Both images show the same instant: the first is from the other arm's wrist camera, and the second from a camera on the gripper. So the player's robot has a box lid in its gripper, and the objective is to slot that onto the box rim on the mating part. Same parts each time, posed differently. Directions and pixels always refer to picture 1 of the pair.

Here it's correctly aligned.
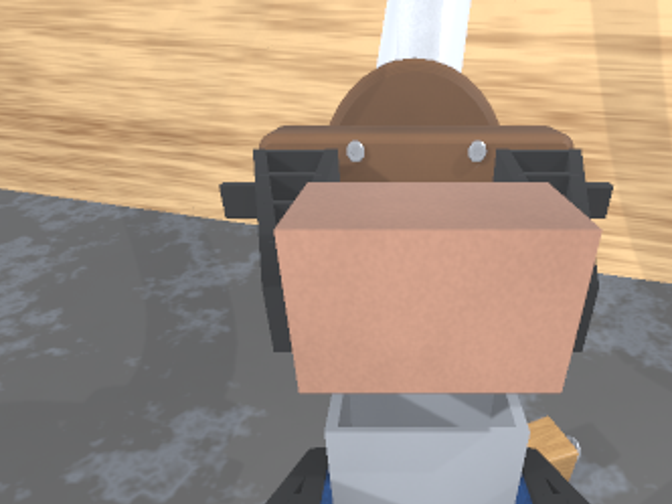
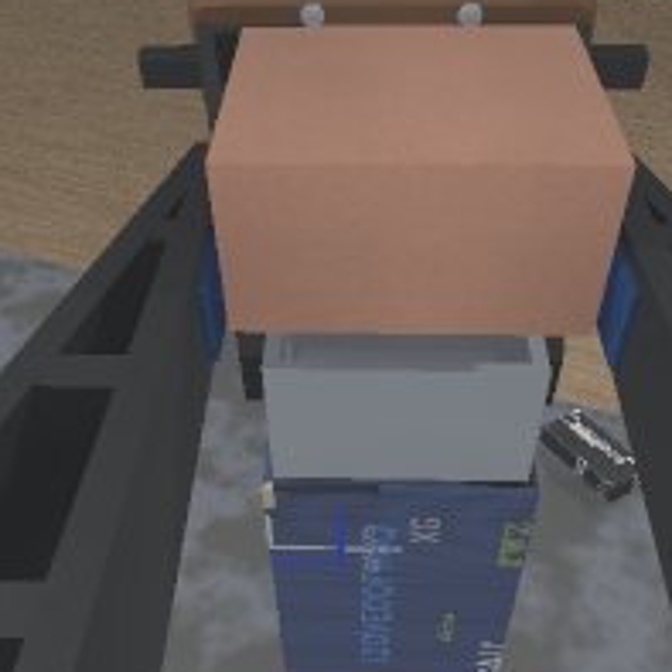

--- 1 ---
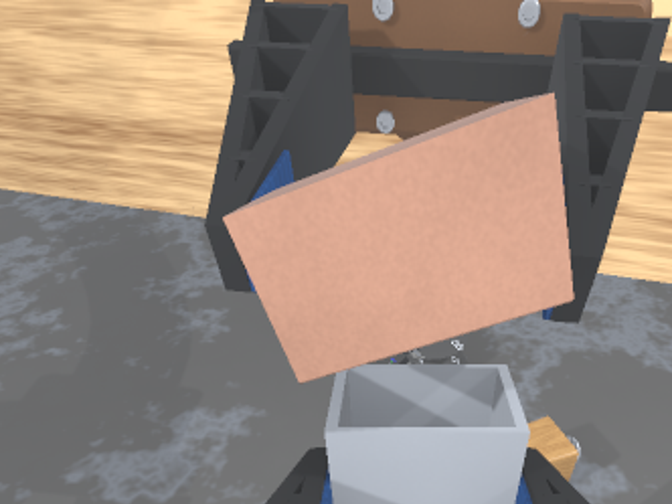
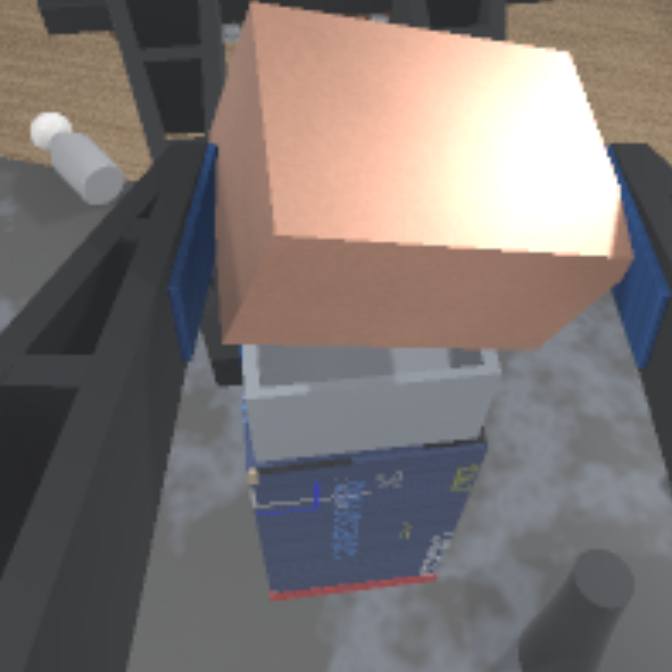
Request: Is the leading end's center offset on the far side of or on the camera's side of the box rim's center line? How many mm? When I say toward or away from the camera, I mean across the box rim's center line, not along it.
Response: 0.4 mm to the camera's side
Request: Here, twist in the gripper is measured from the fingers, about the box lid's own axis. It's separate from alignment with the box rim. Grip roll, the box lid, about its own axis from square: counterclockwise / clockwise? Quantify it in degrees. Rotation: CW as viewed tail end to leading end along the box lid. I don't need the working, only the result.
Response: 9° counterclockwise
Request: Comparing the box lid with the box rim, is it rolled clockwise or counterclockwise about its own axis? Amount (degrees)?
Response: 1° counterclockwise
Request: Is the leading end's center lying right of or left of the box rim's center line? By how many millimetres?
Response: 0.5 mm left
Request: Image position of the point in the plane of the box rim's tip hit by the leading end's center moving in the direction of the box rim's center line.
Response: (422, 395)

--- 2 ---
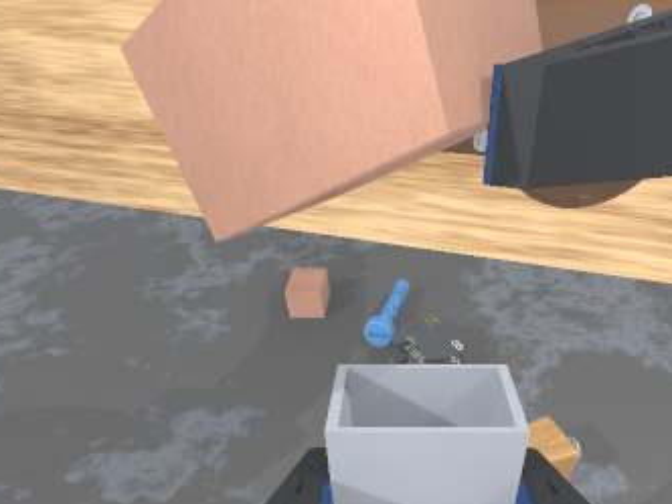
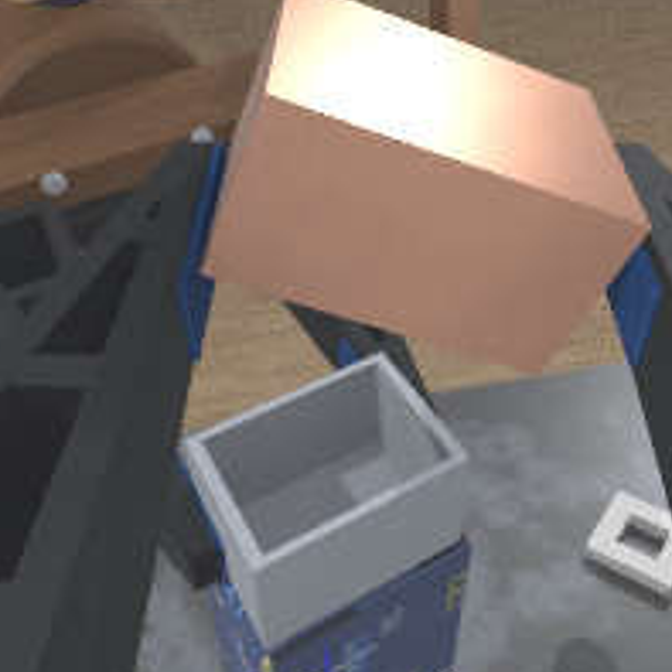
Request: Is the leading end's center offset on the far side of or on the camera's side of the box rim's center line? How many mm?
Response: 0.3 mm to the camera's side
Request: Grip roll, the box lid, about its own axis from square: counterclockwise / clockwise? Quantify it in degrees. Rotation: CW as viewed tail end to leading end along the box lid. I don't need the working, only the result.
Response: 0°
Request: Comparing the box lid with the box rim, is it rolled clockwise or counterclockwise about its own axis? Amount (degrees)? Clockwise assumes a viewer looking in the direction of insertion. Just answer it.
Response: 32° clockwise
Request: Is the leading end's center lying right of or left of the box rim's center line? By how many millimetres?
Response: 8.1 mm left
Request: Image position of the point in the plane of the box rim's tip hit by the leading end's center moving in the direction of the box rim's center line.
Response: (381, 395)

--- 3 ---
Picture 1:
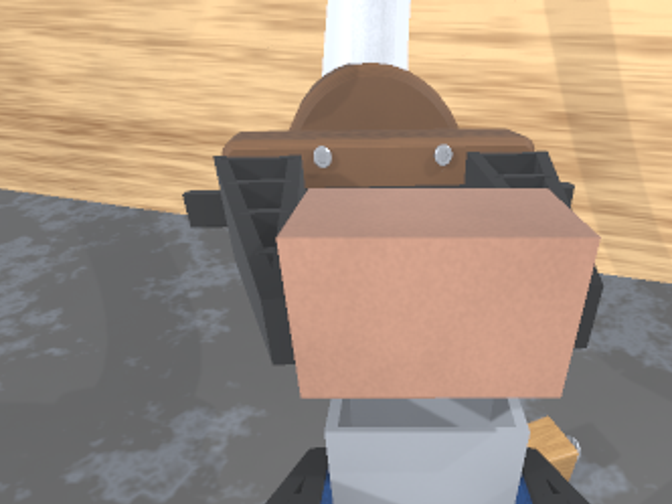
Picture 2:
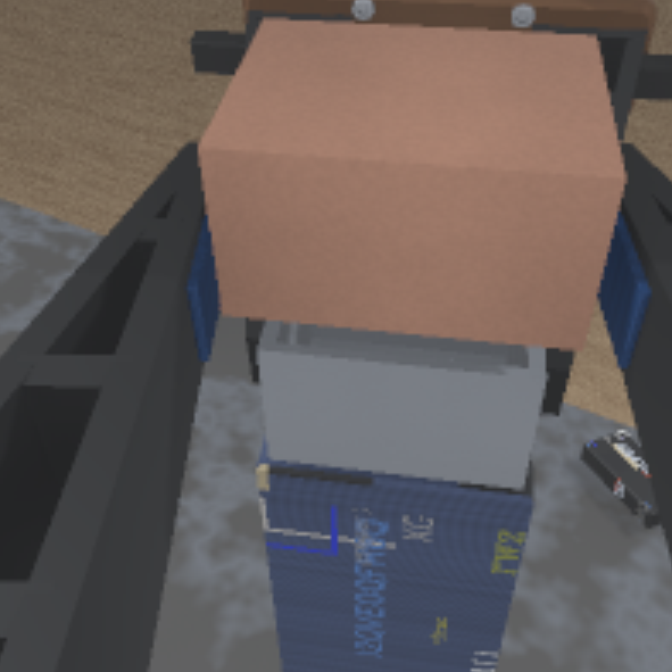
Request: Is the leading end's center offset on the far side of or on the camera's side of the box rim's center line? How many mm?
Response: 0.2 mm to the far side
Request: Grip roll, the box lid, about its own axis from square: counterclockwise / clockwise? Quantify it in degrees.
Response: 7° clockwise
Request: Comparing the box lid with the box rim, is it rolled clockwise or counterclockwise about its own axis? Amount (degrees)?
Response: 0°
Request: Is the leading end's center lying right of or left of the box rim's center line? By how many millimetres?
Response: 0.1 mm right
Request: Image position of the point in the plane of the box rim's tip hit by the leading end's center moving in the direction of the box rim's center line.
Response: (425, 394)

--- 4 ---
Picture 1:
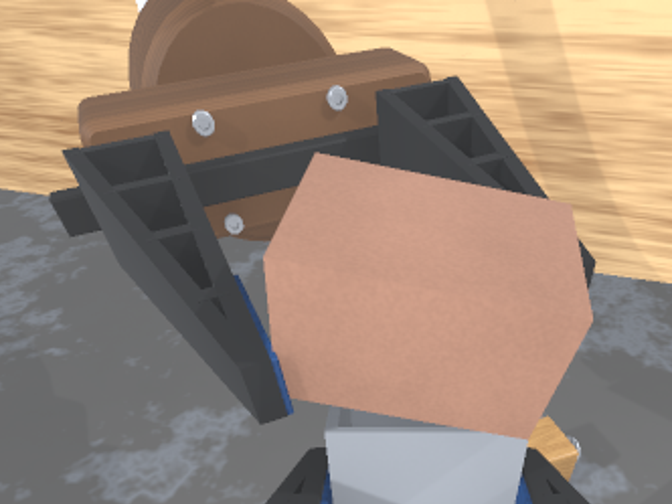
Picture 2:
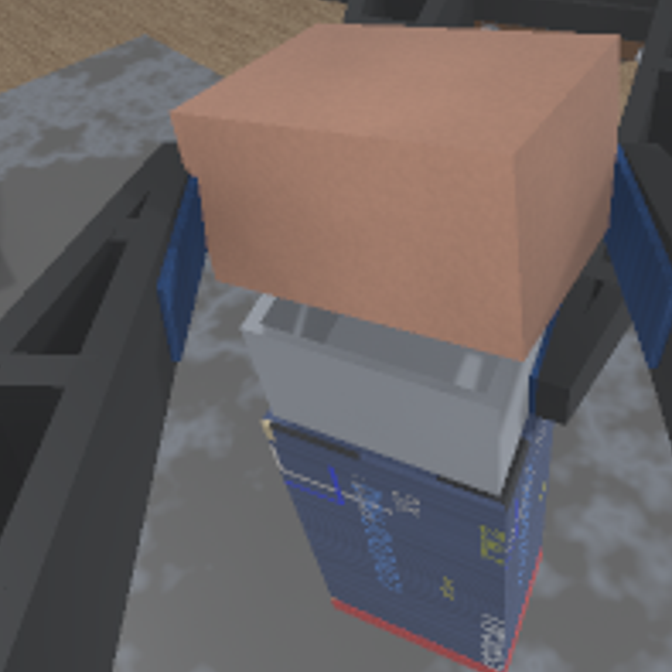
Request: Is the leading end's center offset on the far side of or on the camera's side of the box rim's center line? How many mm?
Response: 1.3 mm to the camera's side
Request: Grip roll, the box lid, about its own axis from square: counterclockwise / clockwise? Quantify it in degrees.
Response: 31° clockwise
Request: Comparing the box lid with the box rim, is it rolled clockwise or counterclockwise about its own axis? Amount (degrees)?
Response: 5° clockwise
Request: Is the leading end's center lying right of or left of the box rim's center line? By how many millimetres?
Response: 2.4 mm left
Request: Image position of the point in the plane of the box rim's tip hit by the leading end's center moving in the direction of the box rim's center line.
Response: (411, 398)

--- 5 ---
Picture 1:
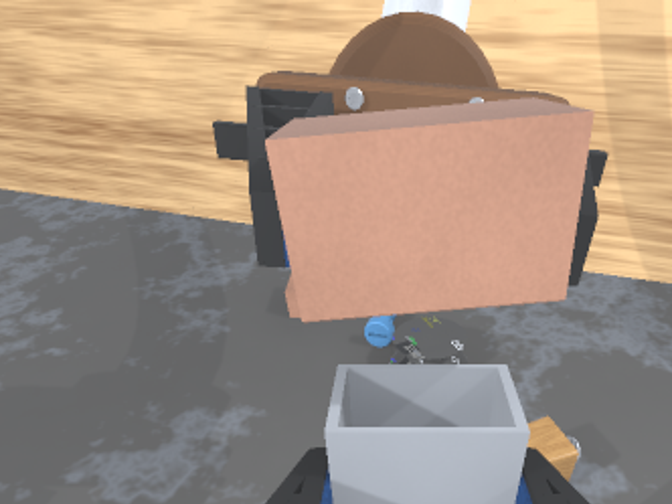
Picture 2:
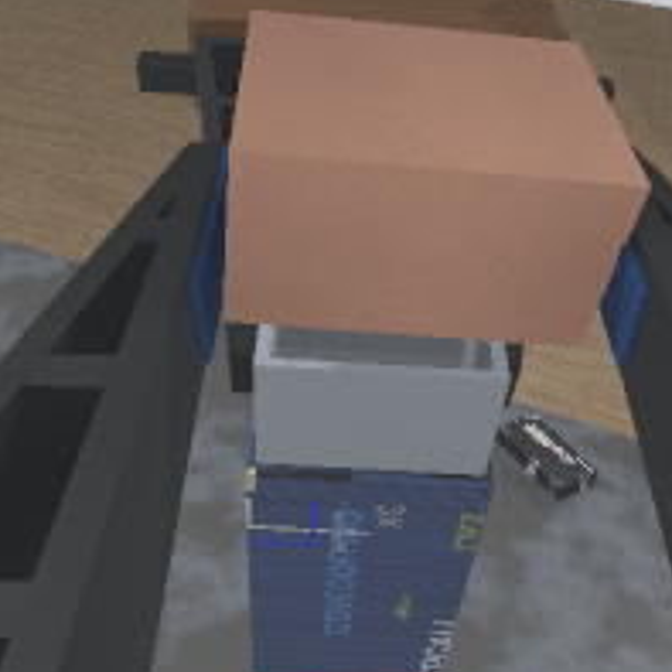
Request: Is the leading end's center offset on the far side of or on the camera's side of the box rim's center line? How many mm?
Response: 7.8 mm to the far side
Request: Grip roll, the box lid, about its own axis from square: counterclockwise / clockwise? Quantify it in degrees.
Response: 2° counterclockwise
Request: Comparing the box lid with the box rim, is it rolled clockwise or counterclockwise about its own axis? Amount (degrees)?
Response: 3° counterclockwise
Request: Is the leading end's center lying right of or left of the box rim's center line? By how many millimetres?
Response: 0.7 mm left
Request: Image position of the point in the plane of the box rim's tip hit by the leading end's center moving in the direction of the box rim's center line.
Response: (421, 374)
